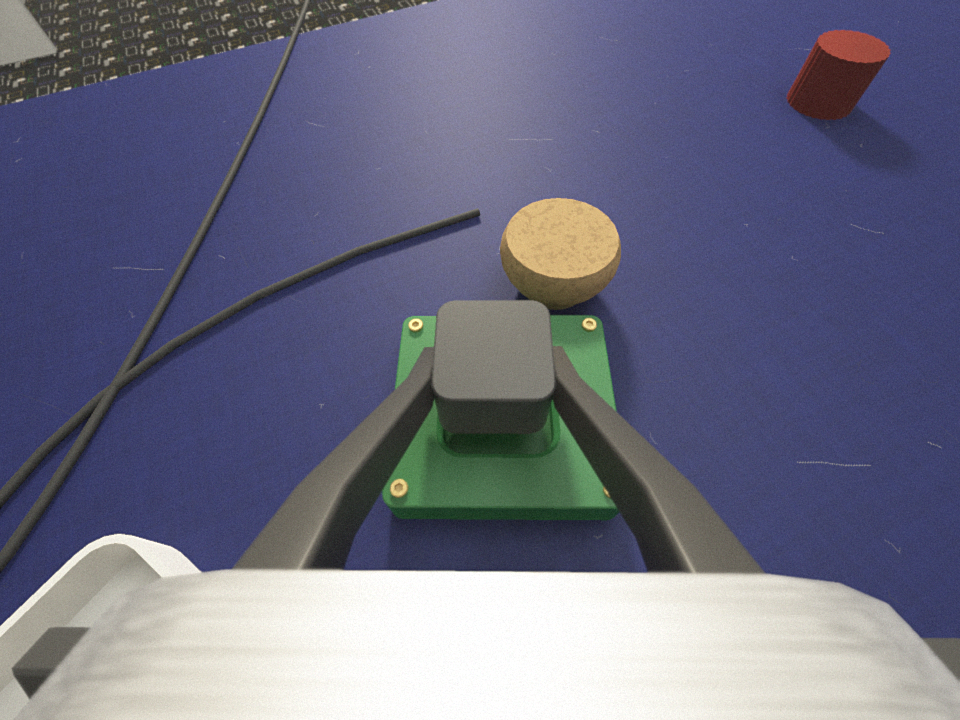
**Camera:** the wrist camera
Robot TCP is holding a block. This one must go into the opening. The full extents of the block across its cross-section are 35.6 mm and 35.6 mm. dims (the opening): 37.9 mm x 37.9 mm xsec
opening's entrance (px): (497, 399)
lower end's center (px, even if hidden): (492, 385)
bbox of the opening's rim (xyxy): [441, 353, 556, 452]
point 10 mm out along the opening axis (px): (498, 386)
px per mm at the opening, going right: 2.9
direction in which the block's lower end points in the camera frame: [0.02, 0.53, 0.85]
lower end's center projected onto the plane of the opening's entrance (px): (492, 392)
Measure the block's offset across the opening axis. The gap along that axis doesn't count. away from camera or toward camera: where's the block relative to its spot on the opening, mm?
away from camera, 2.9 mm
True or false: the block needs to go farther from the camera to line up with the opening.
False
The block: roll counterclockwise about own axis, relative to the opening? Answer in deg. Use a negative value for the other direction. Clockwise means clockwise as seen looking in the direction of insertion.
0
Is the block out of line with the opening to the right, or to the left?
left
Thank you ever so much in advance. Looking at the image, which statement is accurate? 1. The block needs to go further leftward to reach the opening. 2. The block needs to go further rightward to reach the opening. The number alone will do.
2
